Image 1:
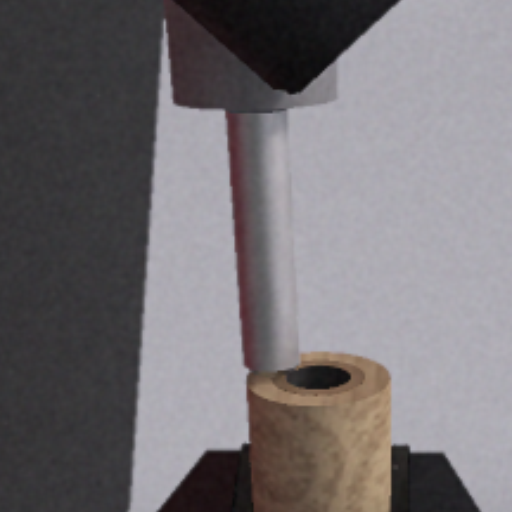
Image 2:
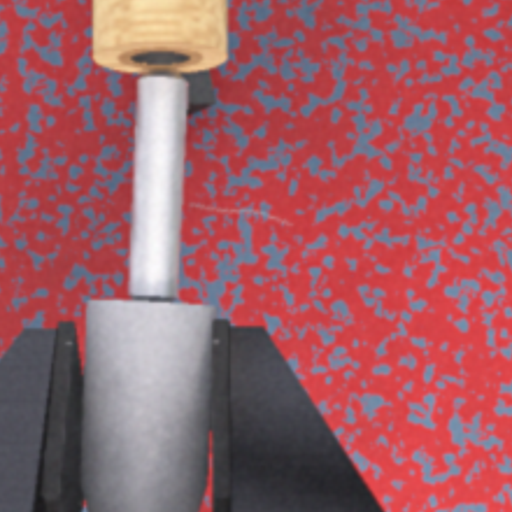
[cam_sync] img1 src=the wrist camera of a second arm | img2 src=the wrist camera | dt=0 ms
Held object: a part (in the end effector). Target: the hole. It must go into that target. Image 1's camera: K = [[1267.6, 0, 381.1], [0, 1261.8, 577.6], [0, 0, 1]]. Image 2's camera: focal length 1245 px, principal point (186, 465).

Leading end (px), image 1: (272, 370)
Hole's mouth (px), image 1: (318, 377)
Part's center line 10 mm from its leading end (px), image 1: (263, 226)
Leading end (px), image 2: (163, 74)
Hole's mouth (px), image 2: (160, 58)
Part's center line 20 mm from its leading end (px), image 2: (151, 328)
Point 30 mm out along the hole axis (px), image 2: (165, 449)
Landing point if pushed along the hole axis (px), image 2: (163, 68)
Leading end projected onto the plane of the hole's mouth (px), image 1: (272, 377)
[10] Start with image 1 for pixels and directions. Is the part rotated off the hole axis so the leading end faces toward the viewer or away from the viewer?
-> Toward
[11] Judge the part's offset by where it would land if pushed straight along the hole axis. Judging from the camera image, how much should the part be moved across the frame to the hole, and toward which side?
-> 3.2 mm toward the right
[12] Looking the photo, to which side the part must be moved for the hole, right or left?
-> Right
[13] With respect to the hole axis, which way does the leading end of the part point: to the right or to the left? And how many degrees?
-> 1° right
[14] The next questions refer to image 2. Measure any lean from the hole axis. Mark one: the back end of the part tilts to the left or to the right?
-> left
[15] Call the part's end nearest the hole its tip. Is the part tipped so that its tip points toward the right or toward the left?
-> Its tip points toward the right.
